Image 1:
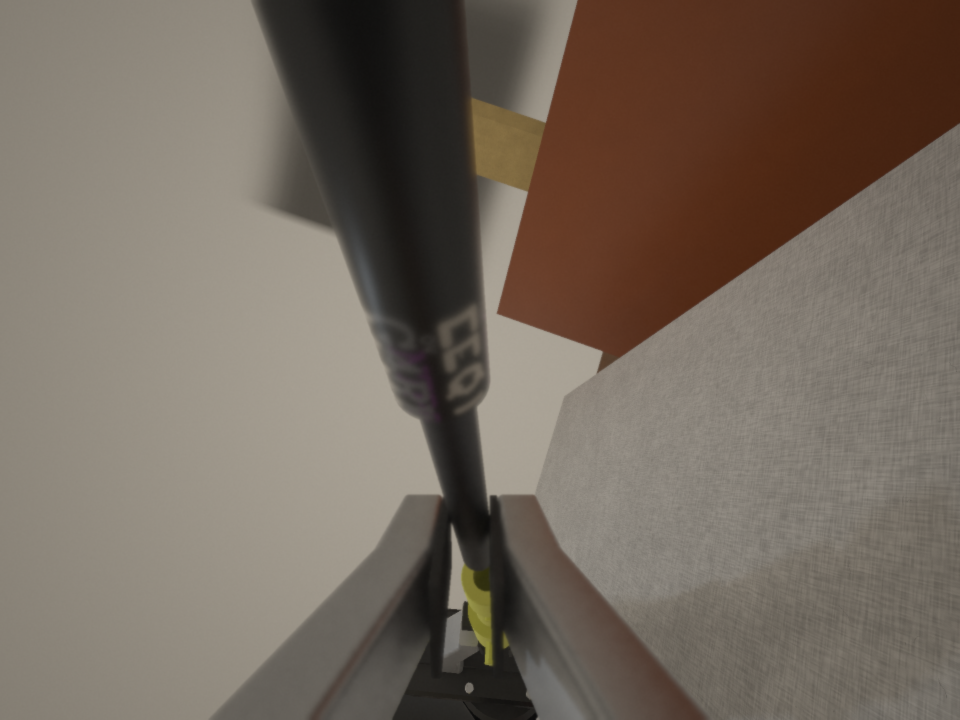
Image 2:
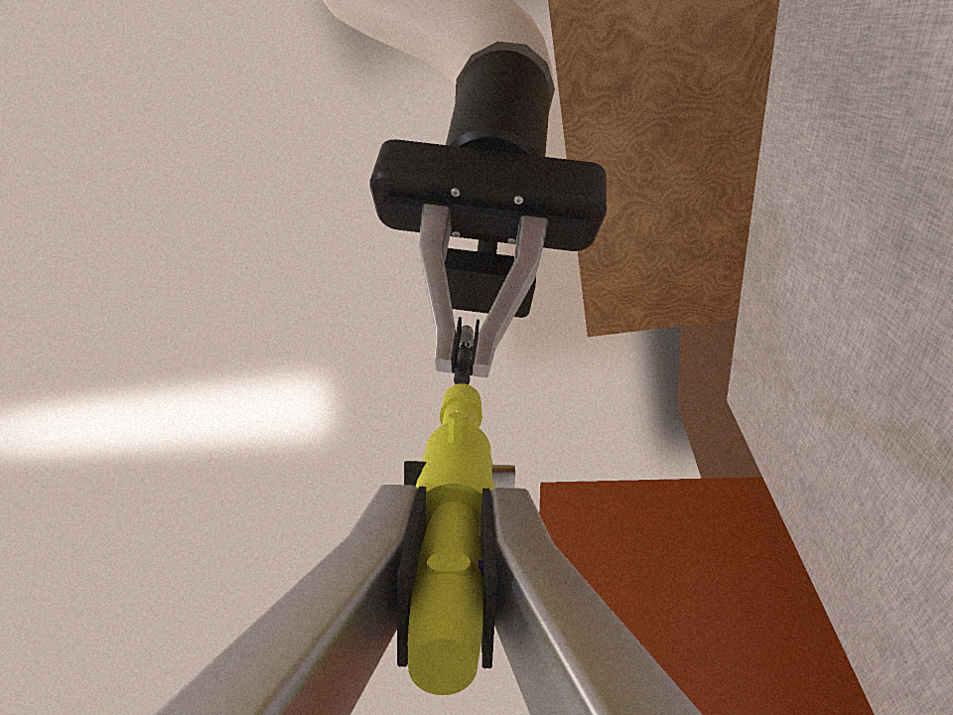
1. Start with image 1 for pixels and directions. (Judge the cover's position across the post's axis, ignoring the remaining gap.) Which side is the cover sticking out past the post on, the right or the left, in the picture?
right
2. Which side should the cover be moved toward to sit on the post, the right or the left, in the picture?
left
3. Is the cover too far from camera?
Yes
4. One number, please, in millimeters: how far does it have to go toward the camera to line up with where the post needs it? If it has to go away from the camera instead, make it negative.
+1.5 mm
